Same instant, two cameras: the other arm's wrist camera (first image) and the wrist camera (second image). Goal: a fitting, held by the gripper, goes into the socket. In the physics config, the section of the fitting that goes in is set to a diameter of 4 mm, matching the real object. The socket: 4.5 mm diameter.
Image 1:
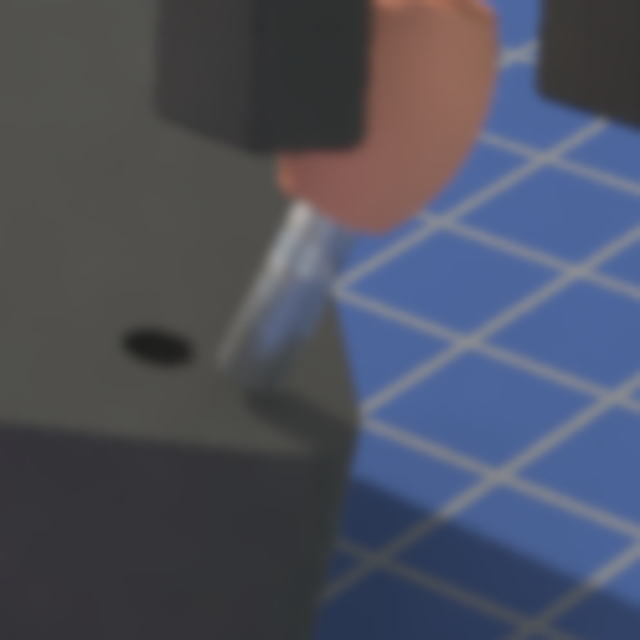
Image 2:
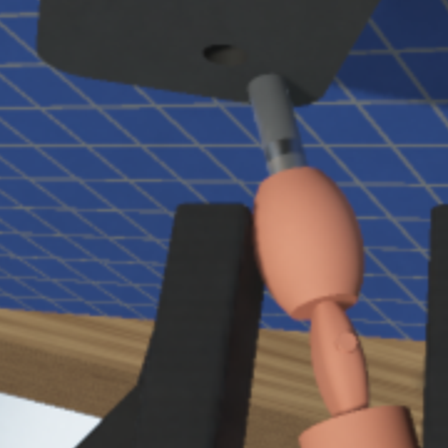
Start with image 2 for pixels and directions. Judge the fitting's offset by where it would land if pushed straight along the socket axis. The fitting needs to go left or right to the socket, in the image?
Left

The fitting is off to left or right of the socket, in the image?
Right

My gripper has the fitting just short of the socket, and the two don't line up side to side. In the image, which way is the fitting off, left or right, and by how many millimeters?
Right, 4 mm

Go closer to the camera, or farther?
Closer.

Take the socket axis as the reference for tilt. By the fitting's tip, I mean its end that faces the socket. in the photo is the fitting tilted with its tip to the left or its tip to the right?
left

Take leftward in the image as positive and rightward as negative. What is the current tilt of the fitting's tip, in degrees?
16°

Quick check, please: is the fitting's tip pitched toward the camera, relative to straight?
No

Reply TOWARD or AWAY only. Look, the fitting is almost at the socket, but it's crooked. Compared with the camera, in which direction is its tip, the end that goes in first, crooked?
AWAY
